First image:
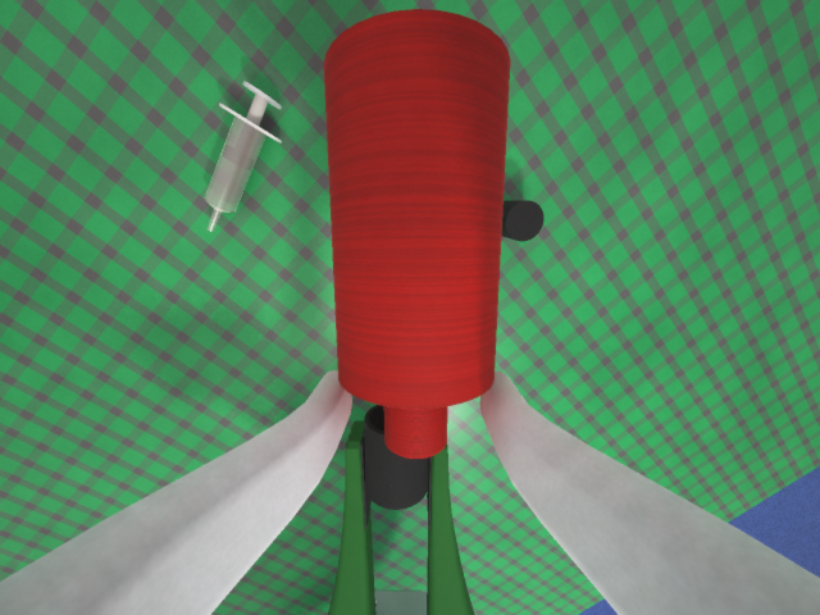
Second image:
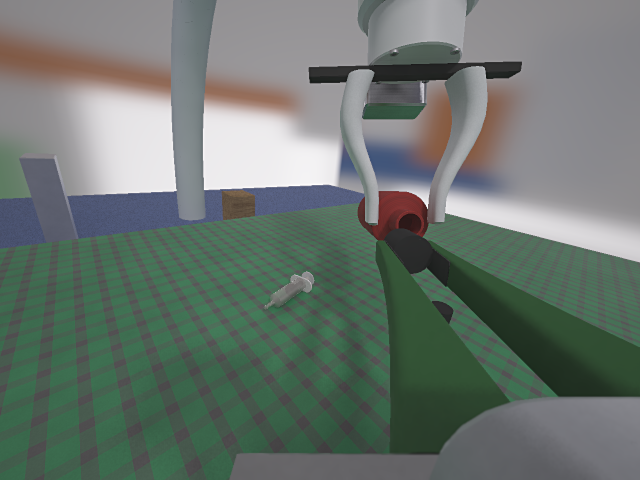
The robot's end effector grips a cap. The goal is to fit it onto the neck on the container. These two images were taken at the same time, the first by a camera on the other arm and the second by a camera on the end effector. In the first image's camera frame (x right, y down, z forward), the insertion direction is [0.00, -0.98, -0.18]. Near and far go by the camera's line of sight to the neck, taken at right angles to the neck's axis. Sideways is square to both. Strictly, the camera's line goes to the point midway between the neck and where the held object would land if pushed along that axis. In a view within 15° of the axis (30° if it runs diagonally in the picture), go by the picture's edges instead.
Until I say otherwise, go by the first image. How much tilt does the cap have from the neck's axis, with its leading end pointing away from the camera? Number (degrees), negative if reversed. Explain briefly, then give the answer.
Leading end at [397, 415]
20 mm back along its center line: [397, 466]
If it were straight, that would be at [398, 466]
The difference has a component of 0.0 px away from the camera
At about 1.95 px/mm, that's 0.0 / 1.95 = 0.0 mm
Its rear end leans asin(0.0 / 20) = 0° that way
Final answer: 0
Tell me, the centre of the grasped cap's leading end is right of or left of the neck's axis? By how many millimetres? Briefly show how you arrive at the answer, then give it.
Leading end at [397, 415], neck at [415, 438]
Gap along the axis ≈ 0.4 mm
Pushed straight on, it lands at [397, 415]
Its miss has a component of 18.0 px left
Scale that way ≈ 3.06 px/mm
Offset = 18.0 / 3.06 = 5.9 mm
Final answer: left, 5.9 mm
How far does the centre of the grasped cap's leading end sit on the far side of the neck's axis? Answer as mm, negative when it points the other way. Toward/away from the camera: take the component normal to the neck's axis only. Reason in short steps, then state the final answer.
The first image: leading end at [397, 415], neck at [415, 438]
The second image: leading end at [399, 244], neck at [409, 224]
Let g be the gap along the axis, d the offset away from the first image's camera, and s the offset to the right in the first image
s ≈ -5.9 mm
In the first image it looks -7.2 mm out along the axis: 0.83 g - 0.56 d - 0.02 s = -7.2
In the second image it looks 14.9 mm across the axis (down is positive): 0.93 d - 0.35 s = 14.9
Solving: g = 0.5 mm, d = 13.8 mm
Final answer: 13.8
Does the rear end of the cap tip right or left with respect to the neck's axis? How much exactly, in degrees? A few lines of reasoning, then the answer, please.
Leading end at [397, 415]
20 mm back along its center line: [397, 466]
If it were straight, that would be at [398, 466]
The difference has a component of 1.0 px left
At about 2.77 px/mm, that's 1.0 / 2.77 = 0.4 mm
Its rear end leans asin(0.4 / 20) = 1° that way, so its leading end points right
Final answer: left, 1°
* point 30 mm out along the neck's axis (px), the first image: [415, 523]
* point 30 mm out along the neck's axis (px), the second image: [428, 232]
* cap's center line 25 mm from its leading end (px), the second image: [411, 254]
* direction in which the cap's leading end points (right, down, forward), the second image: [0.03, -0.20, 0.98]
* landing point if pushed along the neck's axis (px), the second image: [399, 244]
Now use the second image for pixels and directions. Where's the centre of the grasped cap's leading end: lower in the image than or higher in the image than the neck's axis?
lower
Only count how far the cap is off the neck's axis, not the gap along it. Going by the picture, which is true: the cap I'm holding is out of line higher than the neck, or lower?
lower
